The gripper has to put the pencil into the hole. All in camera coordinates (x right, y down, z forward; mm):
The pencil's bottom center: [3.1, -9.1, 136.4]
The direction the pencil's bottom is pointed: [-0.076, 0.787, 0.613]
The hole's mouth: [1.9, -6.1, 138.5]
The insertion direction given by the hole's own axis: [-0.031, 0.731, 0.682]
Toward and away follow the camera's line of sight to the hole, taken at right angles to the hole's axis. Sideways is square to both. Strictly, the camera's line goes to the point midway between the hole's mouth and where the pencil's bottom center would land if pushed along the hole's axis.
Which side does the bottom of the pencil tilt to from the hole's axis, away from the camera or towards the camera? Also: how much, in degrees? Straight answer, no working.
Towards, 5°
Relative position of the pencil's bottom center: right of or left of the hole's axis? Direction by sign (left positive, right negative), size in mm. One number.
-1.1
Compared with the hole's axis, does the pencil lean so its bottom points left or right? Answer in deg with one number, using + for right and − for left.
-2
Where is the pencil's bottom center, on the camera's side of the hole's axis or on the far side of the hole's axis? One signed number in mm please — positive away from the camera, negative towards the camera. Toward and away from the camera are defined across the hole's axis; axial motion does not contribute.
0.5
